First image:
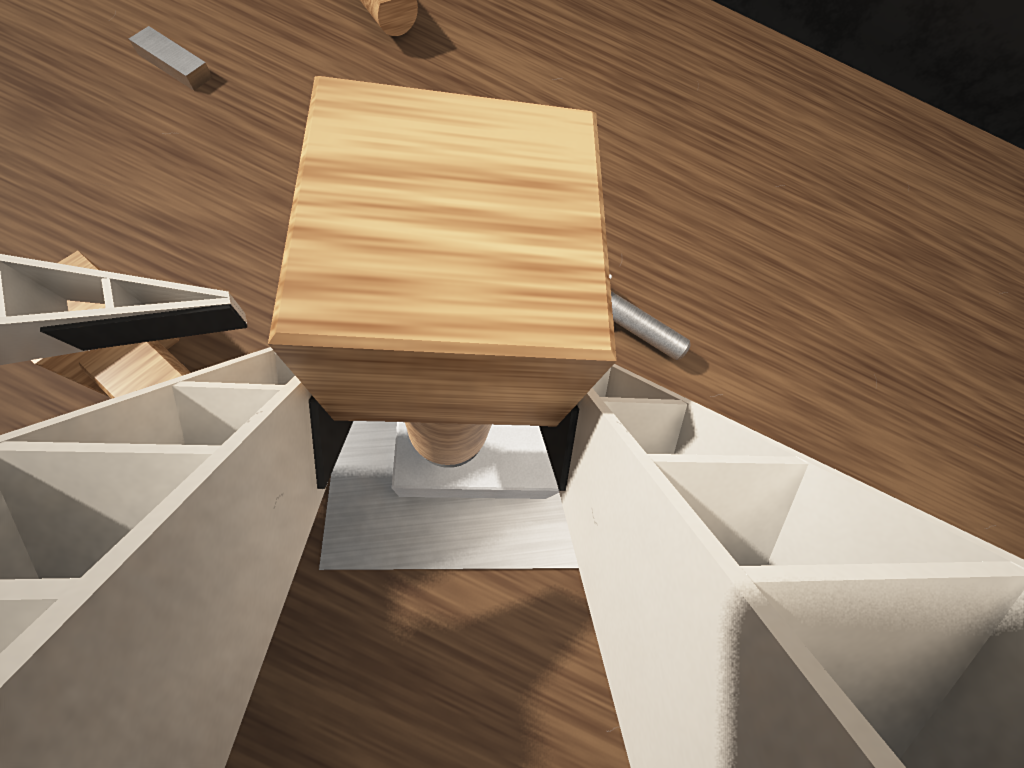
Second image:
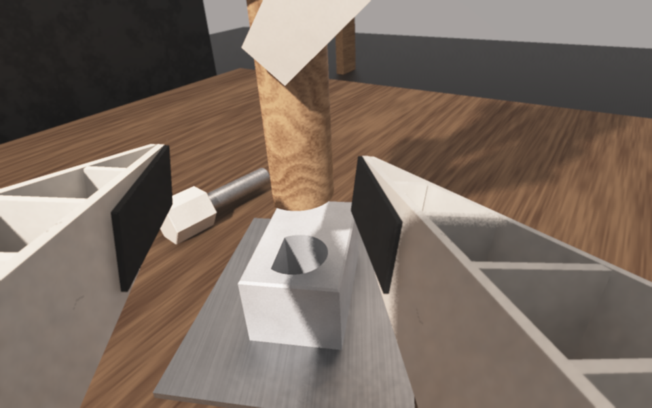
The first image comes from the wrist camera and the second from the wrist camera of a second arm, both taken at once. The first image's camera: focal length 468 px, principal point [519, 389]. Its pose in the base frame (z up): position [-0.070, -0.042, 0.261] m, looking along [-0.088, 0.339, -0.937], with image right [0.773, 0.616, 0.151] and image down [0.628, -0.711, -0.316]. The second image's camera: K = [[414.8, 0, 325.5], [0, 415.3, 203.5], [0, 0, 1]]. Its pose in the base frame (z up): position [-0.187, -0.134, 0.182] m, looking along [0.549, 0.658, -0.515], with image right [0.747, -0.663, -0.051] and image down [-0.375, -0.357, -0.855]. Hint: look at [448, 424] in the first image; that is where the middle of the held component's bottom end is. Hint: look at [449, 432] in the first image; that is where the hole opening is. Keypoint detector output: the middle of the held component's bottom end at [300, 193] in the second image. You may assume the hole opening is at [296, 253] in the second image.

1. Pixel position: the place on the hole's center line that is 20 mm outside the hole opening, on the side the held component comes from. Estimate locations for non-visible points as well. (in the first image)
[450, 420]
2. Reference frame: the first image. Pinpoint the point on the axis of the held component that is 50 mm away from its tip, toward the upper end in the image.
[450, 377]
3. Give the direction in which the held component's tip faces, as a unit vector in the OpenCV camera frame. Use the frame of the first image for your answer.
[-0.15, 0.32, 0.94]
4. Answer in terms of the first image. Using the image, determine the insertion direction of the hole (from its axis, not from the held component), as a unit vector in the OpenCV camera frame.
[-0.15, 0.32, 0.94]
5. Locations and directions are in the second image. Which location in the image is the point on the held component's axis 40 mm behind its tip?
[291, 100]
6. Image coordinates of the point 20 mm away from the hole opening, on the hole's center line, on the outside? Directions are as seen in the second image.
[292, 217]
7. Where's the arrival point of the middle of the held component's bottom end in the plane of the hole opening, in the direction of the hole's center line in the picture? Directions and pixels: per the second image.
[306, 254]
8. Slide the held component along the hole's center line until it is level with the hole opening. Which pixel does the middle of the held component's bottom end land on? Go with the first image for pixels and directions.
[448, 443]
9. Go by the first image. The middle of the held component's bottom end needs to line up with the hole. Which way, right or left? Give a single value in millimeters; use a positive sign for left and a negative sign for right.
-0.4
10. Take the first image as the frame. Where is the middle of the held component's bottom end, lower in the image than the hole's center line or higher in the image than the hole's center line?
Lower
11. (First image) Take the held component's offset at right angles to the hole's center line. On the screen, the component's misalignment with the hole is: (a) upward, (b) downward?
(b) downward
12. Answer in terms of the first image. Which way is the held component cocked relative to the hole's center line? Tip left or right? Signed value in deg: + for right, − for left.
0.0
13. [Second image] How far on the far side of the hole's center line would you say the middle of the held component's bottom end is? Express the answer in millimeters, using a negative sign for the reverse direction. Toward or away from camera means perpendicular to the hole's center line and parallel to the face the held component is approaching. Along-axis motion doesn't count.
-1.8
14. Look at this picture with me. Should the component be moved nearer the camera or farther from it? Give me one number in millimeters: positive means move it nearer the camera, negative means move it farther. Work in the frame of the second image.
-1.8 mm
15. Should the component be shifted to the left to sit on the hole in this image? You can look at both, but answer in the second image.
Yes
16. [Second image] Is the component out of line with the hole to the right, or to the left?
right
